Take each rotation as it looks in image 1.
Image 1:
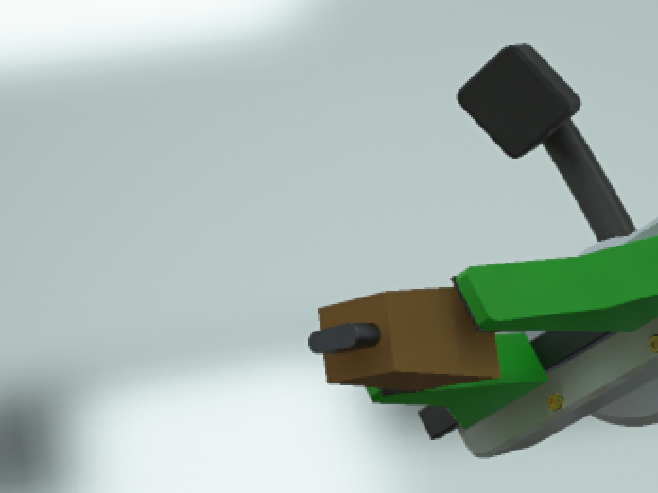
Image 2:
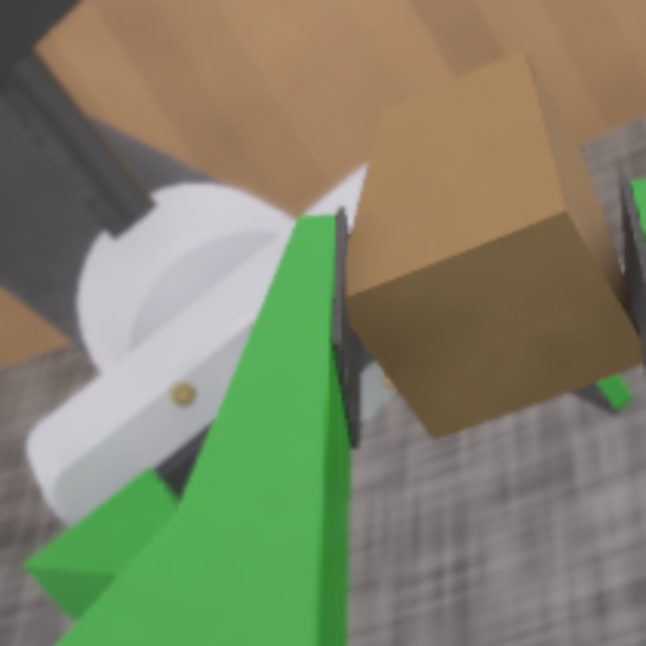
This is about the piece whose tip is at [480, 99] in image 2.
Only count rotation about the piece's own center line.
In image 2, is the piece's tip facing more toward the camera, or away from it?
Away

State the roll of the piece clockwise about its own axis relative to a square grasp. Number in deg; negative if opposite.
21
